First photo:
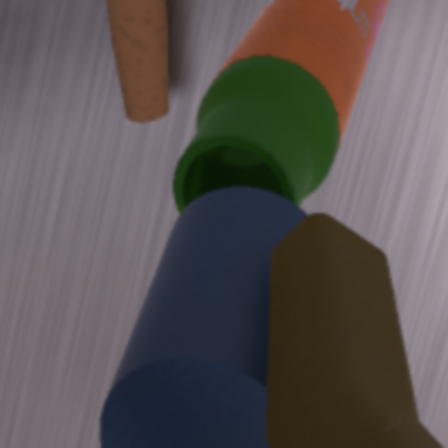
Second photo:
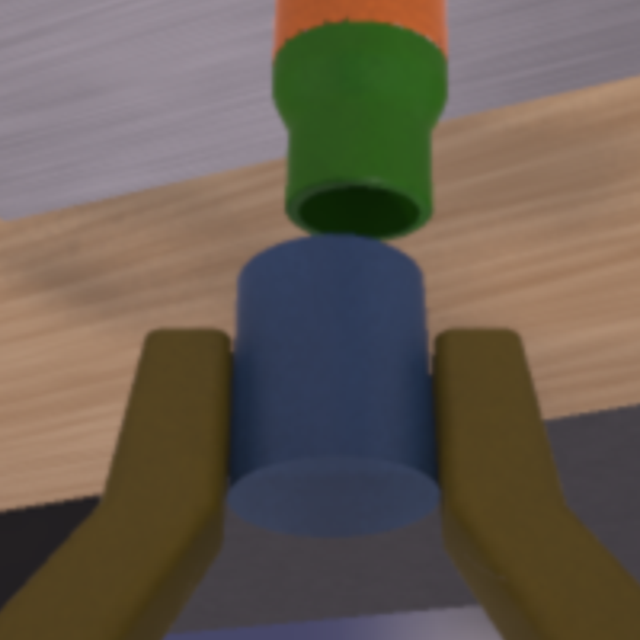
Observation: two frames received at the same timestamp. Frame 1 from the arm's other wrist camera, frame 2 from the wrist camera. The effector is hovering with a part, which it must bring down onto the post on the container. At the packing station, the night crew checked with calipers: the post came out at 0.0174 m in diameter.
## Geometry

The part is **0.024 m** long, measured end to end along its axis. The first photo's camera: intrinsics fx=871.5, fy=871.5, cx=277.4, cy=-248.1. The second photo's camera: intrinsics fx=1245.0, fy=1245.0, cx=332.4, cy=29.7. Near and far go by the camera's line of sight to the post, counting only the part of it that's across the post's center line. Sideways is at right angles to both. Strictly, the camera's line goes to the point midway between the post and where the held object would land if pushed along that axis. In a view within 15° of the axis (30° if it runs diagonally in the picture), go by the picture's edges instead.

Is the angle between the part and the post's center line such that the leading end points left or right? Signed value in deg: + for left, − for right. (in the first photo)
7
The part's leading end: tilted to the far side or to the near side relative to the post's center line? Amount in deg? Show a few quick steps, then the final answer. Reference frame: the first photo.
If it were straight, the part would be seen about 38° from end-on
It's seen about 43° from end-on
Its tail end leans 43 - 38 = 5° to the far side, so its leading end points to the near side
Final answer: near side, 5°
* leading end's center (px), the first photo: (251, 260)
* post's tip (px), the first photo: (232, 197)
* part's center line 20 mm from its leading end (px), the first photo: (211, 415)
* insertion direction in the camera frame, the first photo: [0.25, -0.08, 0.97]
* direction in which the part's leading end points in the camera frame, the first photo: [0.17, -0.20, 0.97]
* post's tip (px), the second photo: (358, 213)
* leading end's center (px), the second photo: (330, 283)
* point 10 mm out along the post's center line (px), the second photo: (358, 294)
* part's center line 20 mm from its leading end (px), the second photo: (333, 463)
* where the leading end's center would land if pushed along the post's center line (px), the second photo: (332, 195)
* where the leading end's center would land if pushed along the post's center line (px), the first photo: (273, 208)
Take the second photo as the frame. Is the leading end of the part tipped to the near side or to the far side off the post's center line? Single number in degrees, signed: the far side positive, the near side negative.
8
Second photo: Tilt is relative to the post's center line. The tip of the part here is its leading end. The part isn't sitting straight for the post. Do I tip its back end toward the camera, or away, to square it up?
Away
